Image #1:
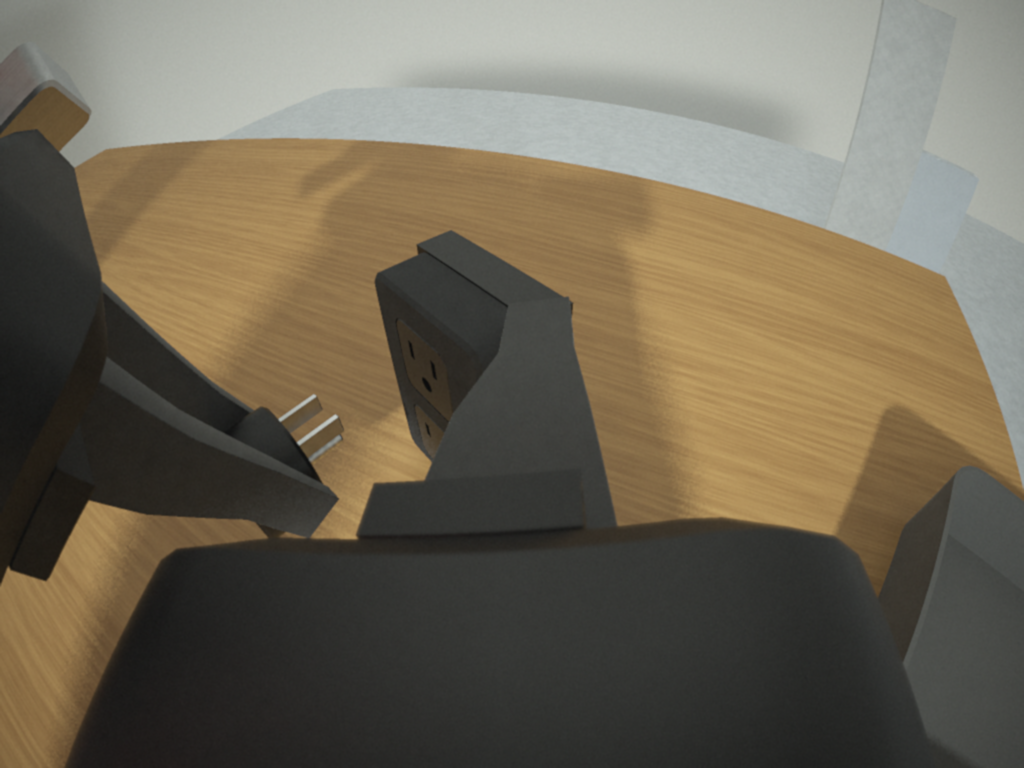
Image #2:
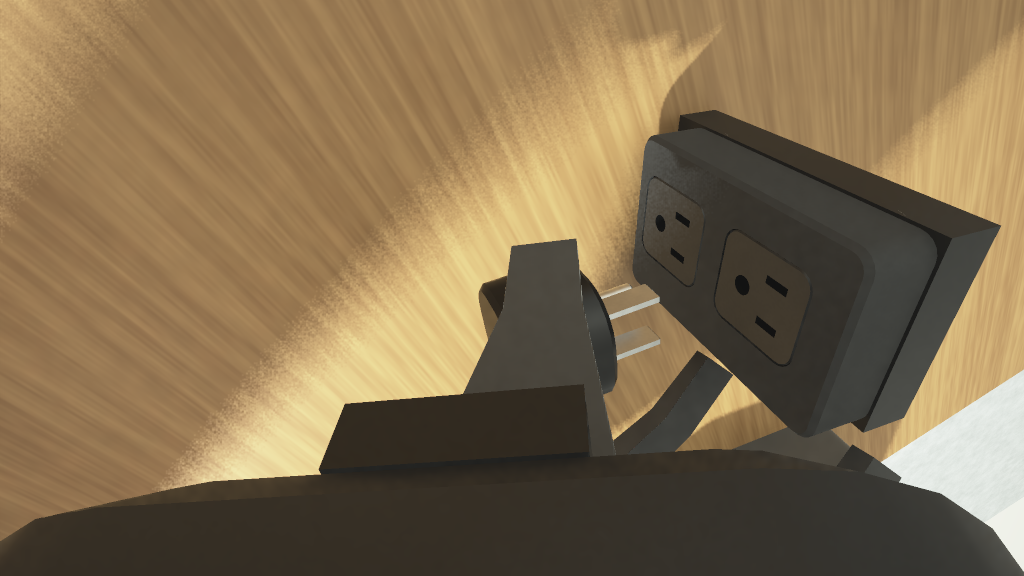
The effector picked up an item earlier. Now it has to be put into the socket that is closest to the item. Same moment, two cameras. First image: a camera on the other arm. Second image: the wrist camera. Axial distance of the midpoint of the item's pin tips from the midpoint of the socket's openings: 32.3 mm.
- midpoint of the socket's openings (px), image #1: (424, 371)
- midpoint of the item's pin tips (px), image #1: (334, 422)
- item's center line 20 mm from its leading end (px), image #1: (283, 460)
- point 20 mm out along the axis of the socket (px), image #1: (371, 402)
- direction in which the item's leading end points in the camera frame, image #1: [0.66, -0.54, 0.52]
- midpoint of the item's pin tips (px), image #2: (642, 302)
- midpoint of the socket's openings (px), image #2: (756, 296)
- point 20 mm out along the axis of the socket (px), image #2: (692, 313)
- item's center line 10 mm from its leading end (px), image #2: (606, 315)
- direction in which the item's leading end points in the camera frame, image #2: [0.93, -0.31, 0.19]
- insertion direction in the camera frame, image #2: [0.94, -0.21, 0.27]
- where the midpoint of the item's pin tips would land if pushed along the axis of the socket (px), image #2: (750, 275)
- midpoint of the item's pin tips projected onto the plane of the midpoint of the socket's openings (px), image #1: (419, 373)

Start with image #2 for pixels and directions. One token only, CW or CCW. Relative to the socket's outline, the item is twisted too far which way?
CCW

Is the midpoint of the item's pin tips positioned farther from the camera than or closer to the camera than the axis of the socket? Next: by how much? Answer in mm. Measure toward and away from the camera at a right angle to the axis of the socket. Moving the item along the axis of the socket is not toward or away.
farther, 0.2 mm

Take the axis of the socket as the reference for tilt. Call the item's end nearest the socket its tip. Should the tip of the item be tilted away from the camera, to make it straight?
Yes

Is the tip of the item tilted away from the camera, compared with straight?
No
